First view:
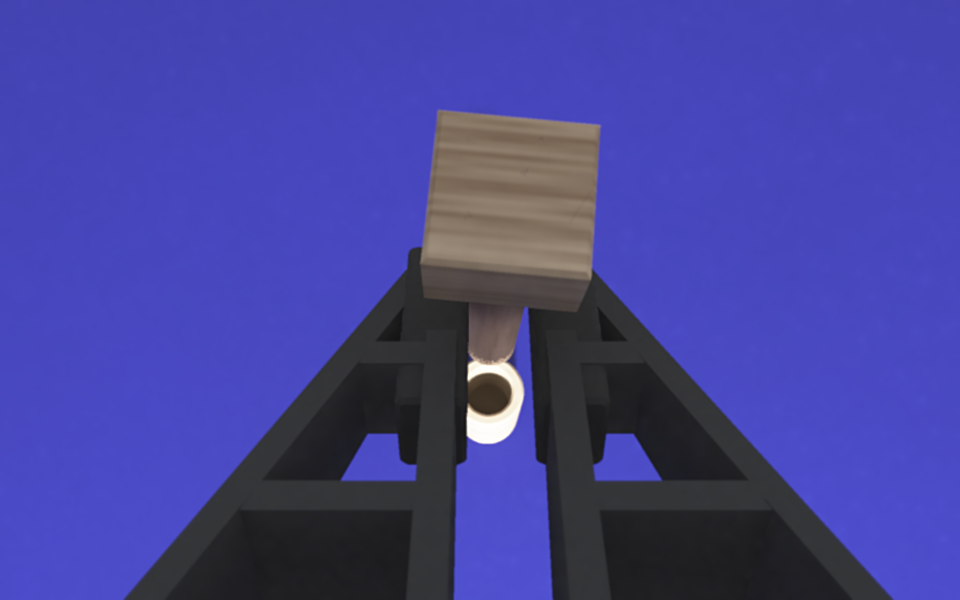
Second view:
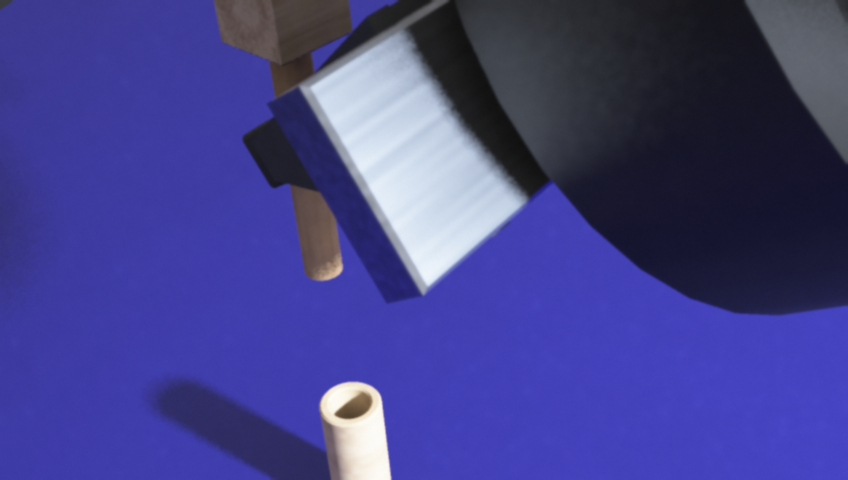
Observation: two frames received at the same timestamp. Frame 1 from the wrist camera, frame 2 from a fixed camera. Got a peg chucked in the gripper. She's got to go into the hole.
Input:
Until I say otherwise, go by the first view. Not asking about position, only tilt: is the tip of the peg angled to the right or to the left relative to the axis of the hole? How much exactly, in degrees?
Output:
1° left
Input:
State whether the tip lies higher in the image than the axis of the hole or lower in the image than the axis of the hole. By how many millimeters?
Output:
2 mm higher
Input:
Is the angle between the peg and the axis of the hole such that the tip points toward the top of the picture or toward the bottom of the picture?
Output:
down
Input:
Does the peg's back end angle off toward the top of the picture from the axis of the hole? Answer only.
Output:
yes
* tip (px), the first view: (490, 342)
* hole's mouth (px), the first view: (488, 391)
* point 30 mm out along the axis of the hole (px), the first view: (489, 358)
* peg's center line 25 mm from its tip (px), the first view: (498, 290)
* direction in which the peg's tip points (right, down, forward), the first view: [-0.03, 0.28, 0.96]
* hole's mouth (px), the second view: (350, 402)
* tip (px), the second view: (323, 269)
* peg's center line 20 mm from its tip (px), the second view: (308, 171)
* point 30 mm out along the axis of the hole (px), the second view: (332, 281)
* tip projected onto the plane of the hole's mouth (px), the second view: (342, 398)
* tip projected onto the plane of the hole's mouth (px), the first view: (488, 379)
